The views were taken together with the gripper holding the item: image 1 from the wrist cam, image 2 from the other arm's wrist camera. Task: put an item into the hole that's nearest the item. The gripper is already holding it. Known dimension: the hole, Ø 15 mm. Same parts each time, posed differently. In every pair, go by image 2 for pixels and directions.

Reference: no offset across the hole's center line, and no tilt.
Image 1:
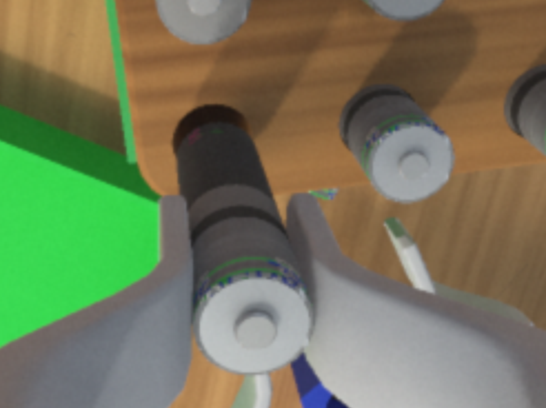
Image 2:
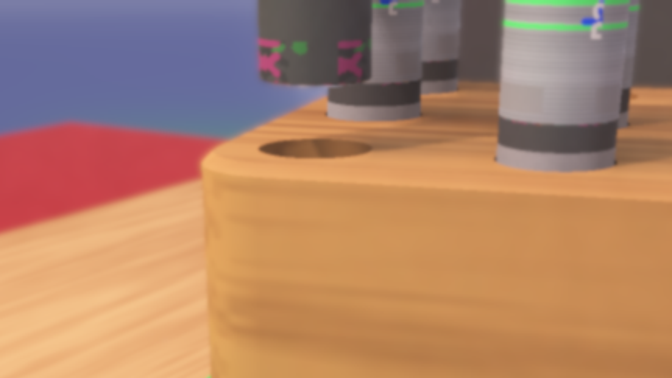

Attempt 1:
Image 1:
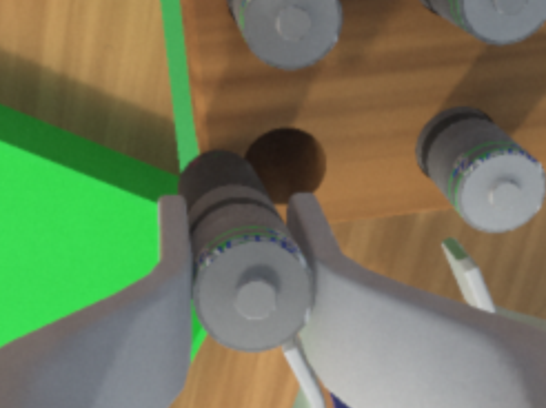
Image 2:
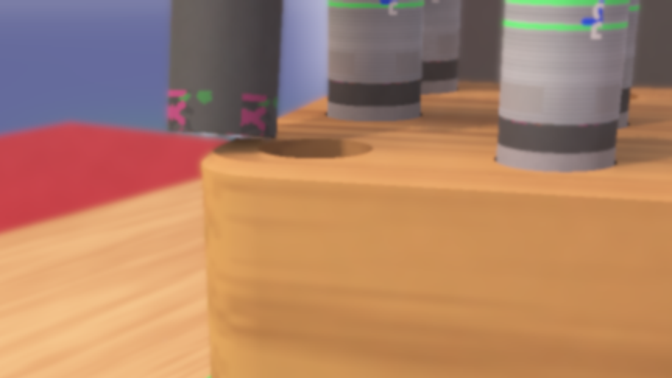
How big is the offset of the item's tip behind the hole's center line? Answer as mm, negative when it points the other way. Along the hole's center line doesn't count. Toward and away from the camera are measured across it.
+2
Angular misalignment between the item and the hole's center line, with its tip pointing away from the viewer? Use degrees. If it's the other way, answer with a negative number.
-10
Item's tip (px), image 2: [222, 136]
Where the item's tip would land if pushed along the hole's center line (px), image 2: [222, 146]
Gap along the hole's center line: 1 mm

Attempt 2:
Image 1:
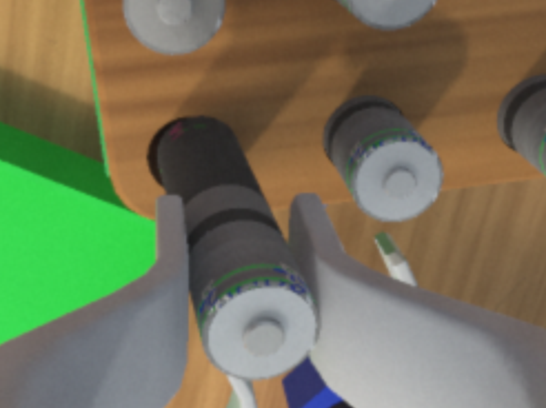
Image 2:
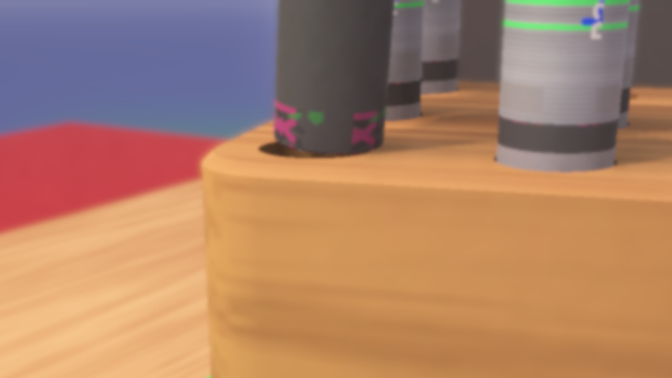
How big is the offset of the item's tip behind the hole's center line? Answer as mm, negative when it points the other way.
0
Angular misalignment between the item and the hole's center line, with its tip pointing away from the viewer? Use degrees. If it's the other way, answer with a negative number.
+5
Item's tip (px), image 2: [328, 141]
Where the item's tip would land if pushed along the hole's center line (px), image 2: [328, 147]
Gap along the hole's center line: 1 mm

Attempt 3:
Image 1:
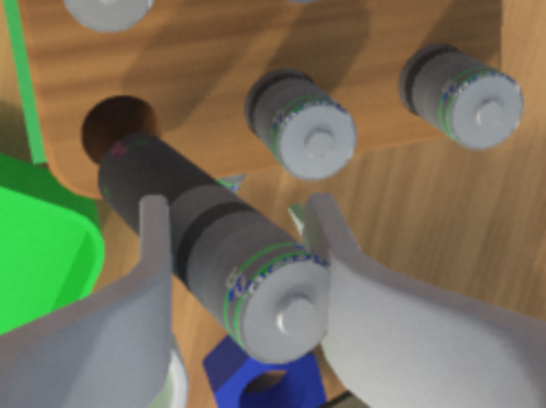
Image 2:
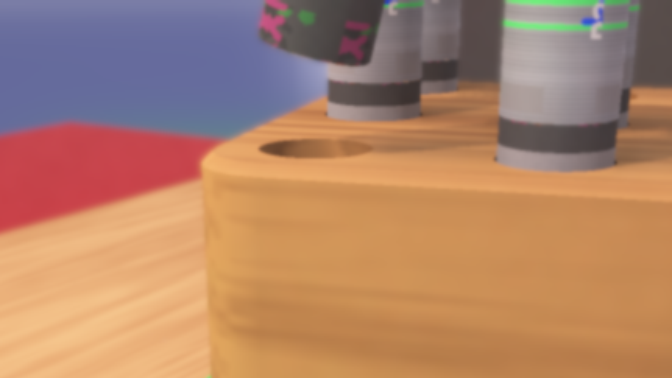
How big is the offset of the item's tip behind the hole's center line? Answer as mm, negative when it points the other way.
-3
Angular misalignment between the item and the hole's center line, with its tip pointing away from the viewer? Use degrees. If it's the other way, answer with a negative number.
+4
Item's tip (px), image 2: [313, 51]
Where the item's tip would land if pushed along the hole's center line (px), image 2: [314, 152]
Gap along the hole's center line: 12 mm
